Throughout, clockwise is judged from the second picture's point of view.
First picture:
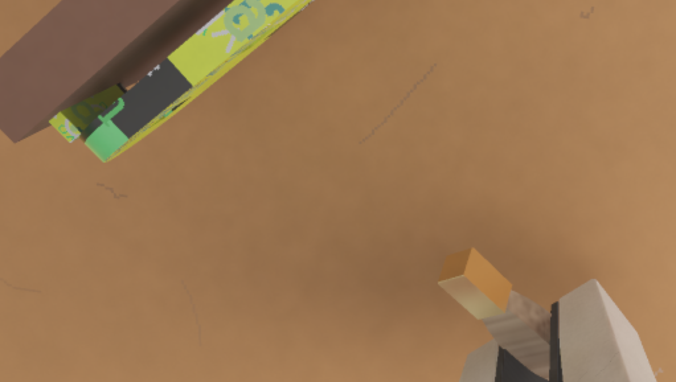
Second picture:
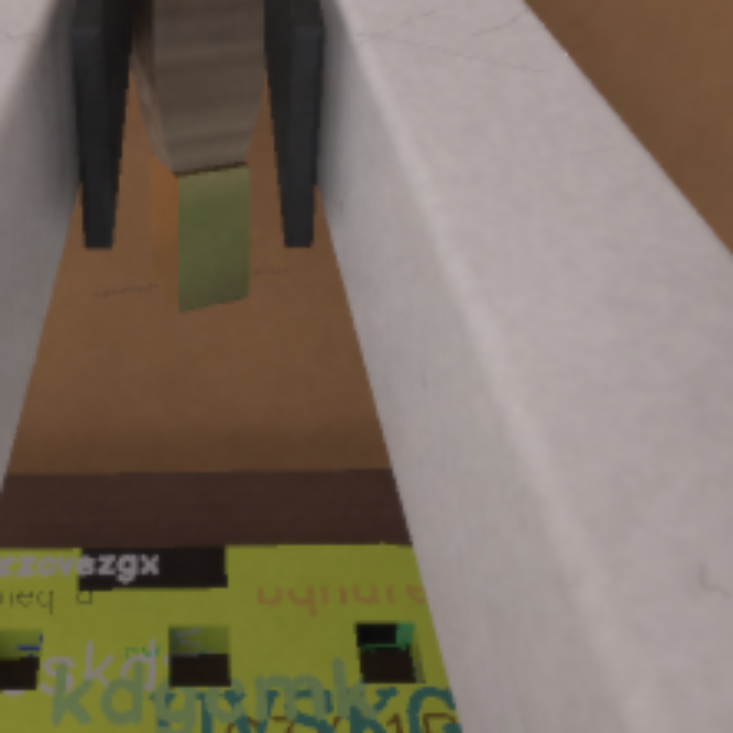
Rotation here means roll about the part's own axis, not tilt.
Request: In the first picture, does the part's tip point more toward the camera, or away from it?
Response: toward
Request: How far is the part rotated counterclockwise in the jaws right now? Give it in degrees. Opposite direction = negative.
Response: +23
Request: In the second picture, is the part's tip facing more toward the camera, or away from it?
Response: away
